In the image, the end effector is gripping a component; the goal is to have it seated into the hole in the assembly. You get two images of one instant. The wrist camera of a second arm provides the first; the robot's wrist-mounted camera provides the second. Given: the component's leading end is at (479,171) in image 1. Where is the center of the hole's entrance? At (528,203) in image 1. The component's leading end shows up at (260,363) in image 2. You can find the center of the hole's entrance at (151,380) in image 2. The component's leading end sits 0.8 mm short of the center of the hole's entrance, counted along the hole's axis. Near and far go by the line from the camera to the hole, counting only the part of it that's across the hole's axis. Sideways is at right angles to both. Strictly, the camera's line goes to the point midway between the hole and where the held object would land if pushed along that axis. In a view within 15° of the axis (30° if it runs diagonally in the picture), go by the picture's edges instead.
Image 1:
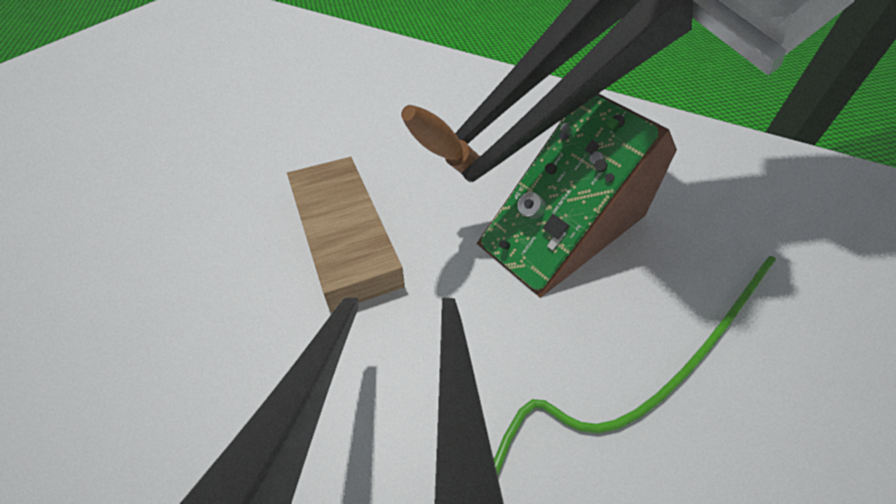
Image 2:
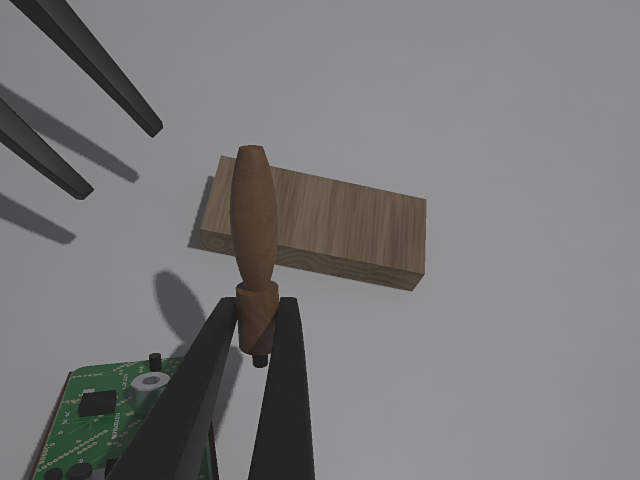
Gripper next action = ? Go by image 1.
Tilt the component's tail end 6° toward the bottom of the picture and 3° to the far side, pivoting on its tip. Move the component 2.9 mm toward the bottom of the picture and 34.5 mm to the near side. Then push it straight in.
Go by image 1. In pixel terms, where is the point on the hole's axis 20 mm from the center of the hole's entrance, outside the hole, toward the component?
(511,195)
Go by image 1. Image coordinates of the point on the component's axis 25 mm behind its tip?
(458,155)
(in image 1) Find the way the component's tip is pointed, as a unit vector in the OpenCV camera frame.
[0.45, 0.17, 0.87]
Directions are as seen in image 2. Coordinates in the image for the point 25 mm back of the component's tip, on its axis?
(257,295)
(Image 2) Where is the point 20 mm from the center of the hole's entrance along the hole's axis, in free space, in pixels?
(146,320)
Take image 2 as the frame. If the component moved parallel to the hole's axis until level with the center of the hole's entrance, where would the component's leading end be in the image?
(260,366)
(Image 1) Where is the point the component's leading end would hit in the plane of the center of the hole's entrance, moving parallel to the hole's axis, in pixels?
(479,172)
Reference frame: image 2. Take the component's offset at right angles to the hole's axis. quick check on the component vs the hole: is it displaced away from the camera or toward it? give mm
away from the camera, 3.0 mm
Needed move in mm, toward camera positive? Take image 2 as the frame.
3.0 mm
